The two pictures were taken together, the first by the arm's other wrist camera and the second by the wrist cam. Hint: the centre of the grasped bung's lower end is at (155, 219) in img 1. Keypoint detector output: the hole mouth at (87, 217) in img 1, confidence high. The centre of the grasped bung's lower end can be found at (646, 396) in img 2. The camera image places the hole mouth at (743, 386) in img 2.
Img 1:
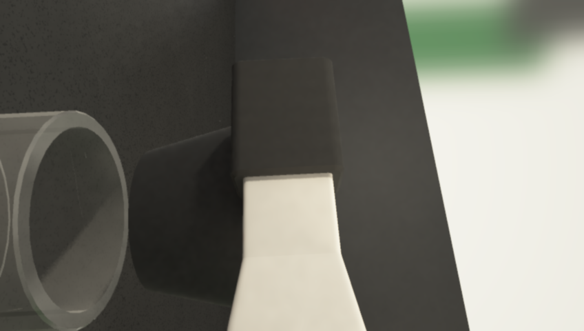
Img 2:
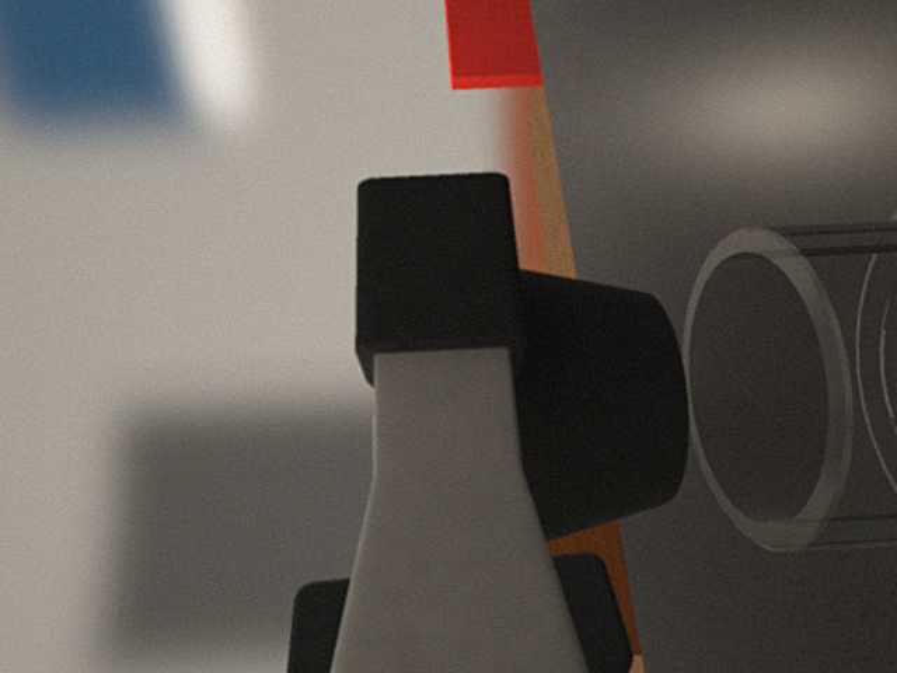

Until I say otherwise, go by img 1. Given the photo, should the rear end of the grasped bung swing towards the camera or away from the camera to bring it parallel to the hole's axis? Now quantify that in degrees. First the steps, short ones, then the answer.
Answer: If it were straight, the grasped bung would be seen about 72° from end-on
It's seen about 71° from end-on
Its rear end leans 72 - 71 = 1° towards the camera, so its leading end points away from the camera
So: away, 1 deg
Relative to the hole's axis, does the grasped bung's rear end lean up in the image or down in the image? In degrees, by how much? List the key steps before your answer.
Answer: Leading end at (155, 219)
10 mm back along its center line: (212, 216)
If it were straight, that would be at (212, 216)
The difference has a component of 0.1 px up in the image
At about 5.69 px/mm, that's 0.1 / 5.69 = 0.0 mm
Its rear end leans asin(0.0 / 10) = 0° that way
So: 0 deg
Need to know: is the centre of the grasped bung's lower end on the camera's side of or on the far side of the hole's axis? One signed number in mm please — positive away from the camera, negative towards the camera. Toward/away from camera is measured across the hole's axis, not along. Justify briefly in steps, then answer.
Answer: Img 1: leading end at (155, 219), hole at (87, 217)
Img 2: leading end at (646, 396), hole at (743, 386)
Let g be the gap along the axis, d the offset away from img 1's camera, and s the offset downward in img 1
s ≈ 1.0 mm
In img 1 it looks 10.8 mm out along the axis: 0.89 g + 0.45 d = 10.8
In img 2 it looks 10.3 mm out along the axis: 0.9 g - 0.35 d - 0.26 s = 10.3
Solving: g = 11.9 mm, d = 0.4 mm
So: 0.4
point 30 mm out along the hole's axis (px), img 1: (257, 208)
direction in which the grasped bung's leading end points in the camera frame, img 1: [-1.00, 0.05, -0.01]
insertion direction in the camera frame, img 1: [-1.00, 0.05, -0.01]
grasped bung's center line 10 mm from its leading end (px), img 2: (561, 401)
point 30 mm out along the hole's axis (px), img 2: (491, 399)
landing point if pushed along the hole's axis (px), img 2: (747, 391)
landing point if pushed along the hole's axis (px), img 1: (88, 222)
